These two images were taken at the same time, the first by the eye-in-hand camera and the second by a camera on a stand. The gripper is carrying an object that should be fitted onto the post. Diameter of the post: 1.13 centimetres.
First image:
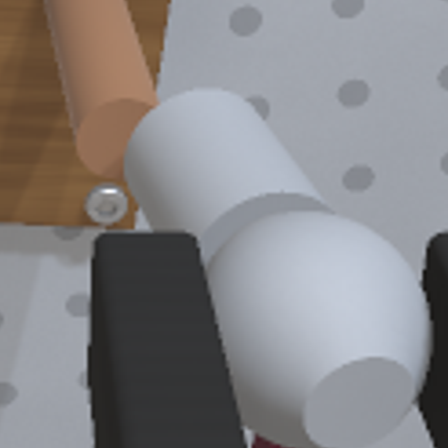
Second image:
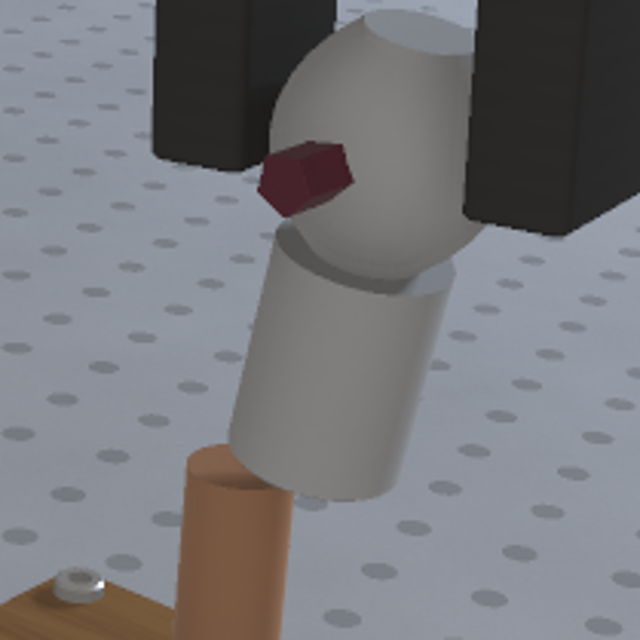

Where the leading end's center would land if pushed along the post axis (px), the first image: (188, 137)
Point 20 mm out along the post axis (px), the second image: (257, 282)

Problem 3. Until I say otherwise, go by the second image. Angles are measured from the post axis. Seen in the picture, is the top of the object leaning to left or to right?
right

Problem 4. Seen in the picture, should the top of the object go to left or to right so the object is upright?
left
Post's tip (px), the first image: (122, 139)

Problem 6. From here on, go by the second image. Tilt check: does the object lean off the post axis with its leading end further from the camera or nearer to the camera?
Further

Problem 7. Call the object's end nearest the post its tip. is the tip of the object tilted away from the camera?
yes
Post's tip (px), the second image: (241, 466)
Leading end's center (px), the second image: (313, 455)
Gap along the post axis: 4 mm
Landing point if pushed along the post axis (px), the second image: (310, 488)
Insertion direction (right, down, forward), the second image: [-0.07, 0.94, 0.32]
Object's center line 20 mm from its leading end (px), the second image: (359, 278)
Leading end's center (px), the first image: (194, 152)
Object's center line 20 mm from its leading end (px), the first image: (256, 247)

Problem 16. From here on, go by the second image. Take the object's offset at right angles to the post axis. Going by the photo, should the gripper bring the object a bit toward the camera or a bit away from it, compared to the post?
A bit away from the camera, 4 mm.

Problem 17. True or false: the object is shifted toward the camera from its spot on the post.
True

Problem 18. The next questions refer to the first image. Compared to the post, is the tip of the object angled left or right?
Left.

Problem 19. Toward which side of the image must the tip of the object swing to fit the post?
Right
